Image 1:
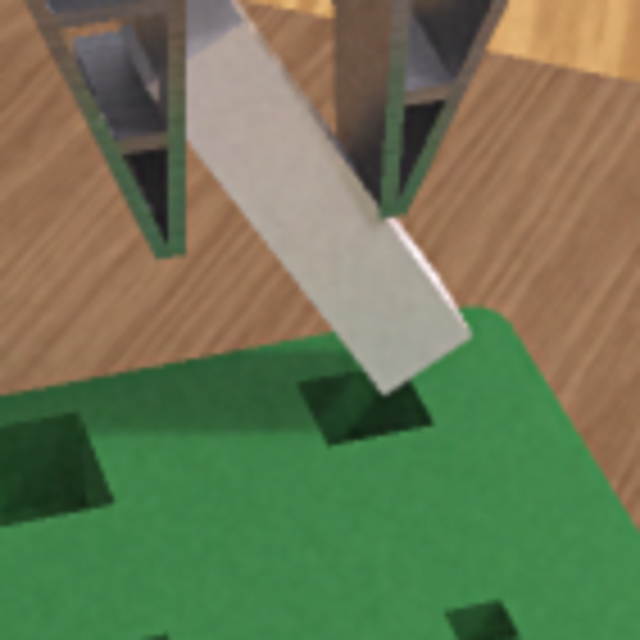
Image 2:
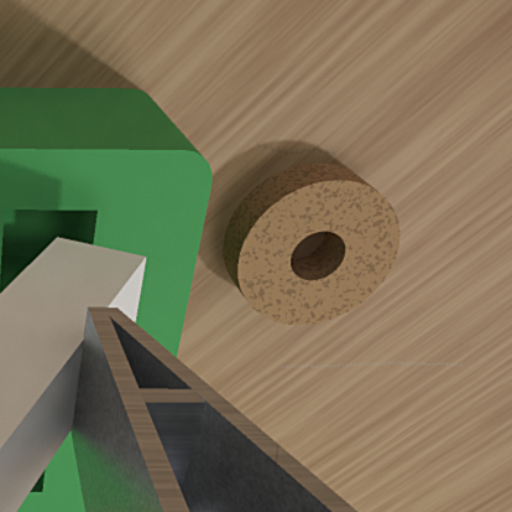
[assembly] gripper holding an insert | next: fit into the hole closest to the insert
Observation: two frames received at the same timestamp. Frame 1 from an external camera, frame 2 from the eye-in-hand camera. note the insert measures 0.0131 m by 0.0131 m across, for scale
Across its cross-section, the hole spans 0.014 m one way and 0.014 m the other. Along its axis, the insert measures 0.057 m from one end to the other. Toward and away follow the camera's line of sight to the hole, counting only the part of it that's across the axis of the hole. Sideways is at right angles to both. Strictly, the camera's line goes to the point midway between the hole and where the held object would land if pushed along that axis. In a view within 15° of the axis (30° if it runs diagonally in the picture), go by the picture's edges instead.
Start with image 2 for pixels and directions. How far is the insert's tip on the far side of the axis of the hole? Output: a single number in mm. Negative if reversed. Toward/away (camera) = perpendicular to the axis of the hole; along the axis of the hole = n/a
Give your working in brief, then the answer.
Image 2: tip at (95, 288), hole at (47, 253)
Image 1: tip at (411, 335), hole at (364, 403)
Let g be the gap along the axis, d the offset away from image 2's camera, and s the offset to the right in image 2
s ≈ 5.0 mm
In image 2 it looks 7.0 mm out along the axis: 0.43 g + 0.9 d - 0.04 s = 7.0
In image 1 it looks 8.4 mm out along the axis: 0.8 g - 0.46 d + 0.39 s = 8.4
Solving: g = 9.9 mm, d = 3.3 mm
=> 3.3
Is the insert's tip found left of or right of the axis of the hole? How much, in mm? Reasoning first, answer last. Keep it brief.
Tip at (95, 288), hole at (47, 253)
Gap along the axis ≈ 10.0 mm
Pushed straight in, it lands at (83, 259)
Its miss has a component of 32.9 px right
Scale that way ≈ 6.6 px/mm
Offset = 32.9 / 6.6 = 5.0 mm
=> 5.0 mm right
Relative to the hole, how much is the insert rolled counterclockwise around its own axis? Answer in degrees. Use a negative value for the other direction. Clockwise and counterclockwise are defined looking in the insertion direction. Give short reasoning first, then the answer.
Across its tip, its midline runs from (53, 277) to (139, 298)
Matched to the hole, that would run from (53, 277) to (139, 298)
So it's rolled about 0°
=> 0
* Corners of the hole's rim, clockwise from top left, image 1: (295, 382), (400, 362), (435, 425), (328, 446)
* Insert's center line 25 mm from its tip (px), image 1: (315, 207)
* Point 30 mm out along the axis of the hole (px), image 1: (362, 204)
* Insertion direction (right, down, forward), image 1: [0.00, 0.83, 0.56]
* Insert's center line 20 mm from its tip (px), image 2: (42, 352)
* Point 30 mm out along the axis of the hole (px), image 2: (77, 353)
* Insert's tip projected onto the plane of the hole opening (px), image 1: (411, 399)
